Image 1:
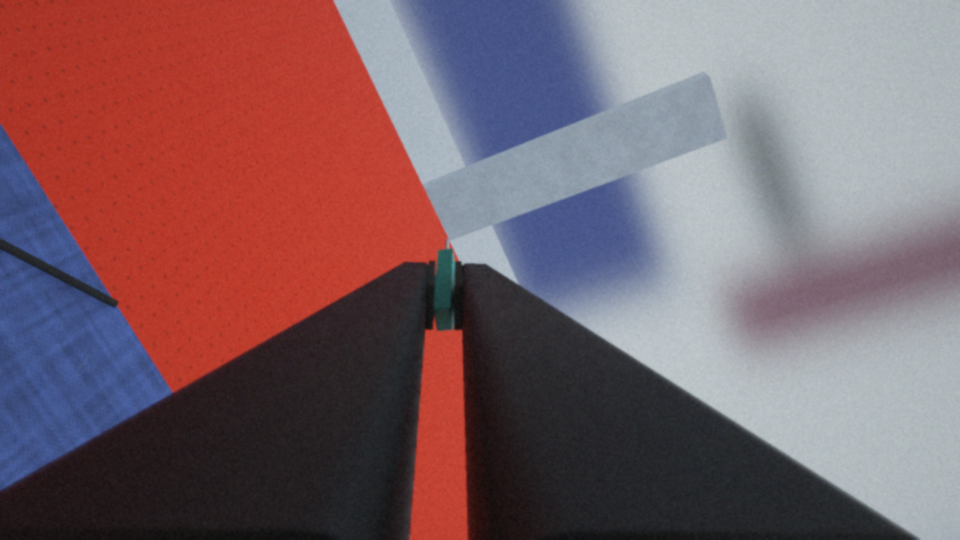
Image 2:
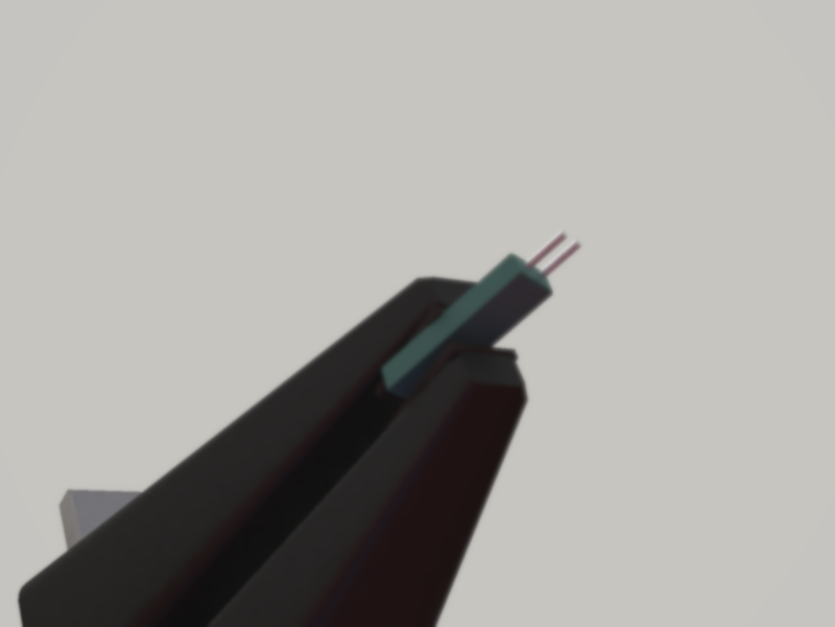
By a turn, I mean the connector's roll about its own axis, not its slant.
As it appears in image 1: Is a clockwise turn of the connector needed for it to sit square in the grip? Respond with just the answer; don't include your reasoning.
Yes
